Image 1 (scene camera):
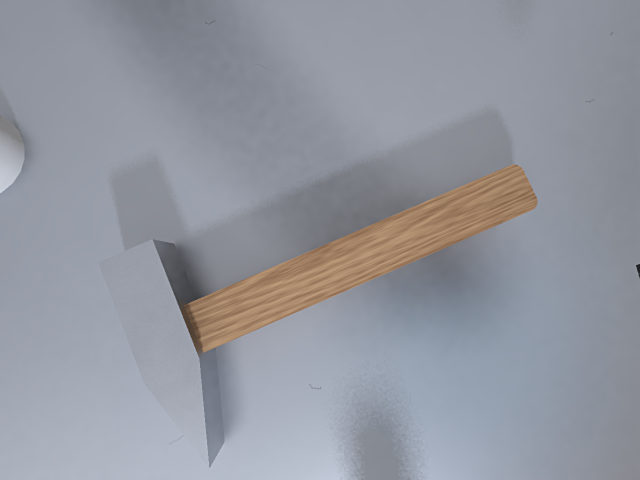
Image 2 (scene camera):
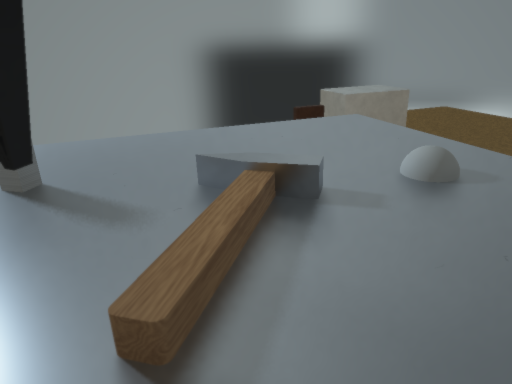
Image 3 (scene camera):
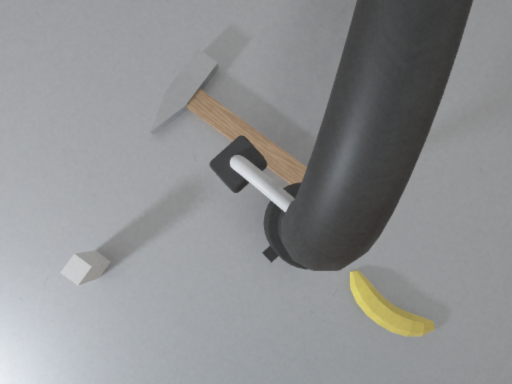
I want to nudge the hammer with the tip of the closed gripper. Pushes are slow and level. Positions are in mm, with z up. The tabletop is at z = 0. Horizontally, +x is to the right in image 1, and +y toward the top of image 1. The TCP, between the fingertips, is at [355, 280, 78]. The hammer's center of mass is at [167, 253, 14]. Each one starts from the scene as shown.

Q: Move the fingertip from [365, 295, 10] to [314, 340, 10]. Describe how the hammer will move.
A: It slides, and turns counterclockwise by about 15° (seen from above).

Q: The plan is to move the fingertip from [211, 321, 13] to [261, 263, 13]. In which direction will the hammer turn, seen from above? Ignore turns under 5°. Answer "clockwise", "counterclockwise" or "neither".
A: clockwise

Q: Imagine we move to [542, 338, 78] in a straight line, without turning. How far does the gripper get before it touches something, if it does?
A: All the way
